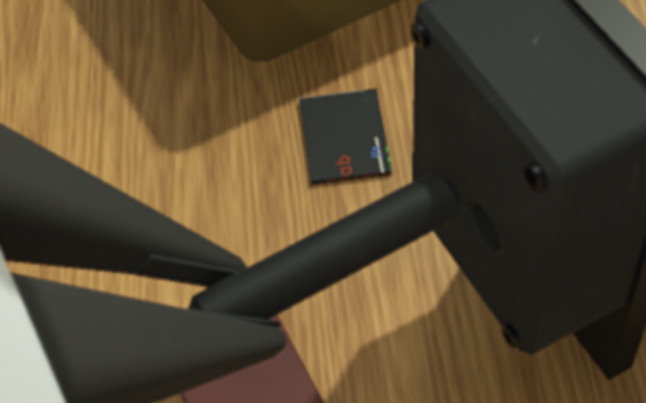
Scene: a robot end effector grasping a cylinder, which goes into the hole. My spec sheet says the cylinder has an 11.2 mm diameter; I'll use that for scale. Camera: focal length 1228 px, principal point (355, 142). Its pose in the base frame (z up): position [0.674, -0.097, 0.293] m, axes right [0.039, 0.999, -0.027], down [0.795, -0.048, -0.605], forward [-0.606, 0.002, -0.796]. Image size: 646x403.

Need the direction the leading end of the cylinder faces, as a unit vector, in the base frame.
[-0.49, 0.87, -0.01]
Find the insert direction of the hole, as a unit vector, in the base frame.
[-0.46, 0.89, 0.00]
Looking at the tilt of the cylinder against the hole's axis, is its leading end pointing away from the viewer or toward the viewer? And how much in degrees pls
1° away
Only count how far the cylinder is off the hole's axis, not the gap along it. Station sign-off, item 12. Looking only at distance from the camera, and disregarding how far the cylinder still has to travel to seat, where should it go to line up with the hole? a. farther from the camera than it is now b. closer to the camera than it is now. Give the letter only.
a
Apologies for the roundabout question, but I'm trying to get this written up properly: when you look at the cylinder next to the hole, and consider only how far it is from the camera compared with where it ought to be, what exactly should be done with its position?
Move it farther from the camera
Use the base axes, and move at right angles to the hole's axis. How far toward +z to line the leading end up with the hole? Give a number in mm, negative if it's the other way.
-17
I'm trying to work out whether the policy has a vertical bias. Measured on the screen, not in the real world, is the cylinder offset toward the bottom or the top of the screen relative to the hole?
Top
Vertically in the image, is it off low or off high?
High
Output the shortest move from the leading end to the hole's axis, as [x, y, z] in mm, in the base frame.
[2.0, 1.0, -17.0]
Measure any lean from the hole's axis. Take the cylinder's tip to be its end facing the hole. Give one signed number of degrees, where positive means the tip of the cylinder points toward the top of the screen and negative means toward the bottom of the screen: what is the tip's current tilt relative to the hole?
2
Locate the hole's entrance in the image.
(483, 228)
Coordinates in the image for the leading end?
(450, 191)
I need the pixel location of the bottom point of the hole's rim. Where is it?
(495, 252)
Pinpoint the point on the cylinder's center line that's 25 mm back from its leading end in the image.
(349, 245)
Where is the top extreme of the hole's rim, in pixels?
(471, 204)
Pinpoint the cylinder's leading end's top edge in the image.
(442, 176)
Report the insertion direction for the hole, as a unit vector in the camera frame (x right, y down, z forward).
[0.87, -0.40, 0.28]
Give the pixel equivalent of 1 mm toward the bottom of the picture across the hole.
4.5
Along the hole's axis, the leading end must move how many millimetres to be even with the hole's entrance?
8 mm
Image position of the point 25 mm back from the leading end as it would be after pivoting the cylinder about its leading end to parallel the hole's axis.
(347, 242)
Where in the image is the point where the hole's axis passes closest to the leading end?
(453, 243)
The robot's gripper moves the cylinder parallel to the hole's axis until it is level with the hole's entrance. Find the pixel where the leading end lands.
(481, 176)
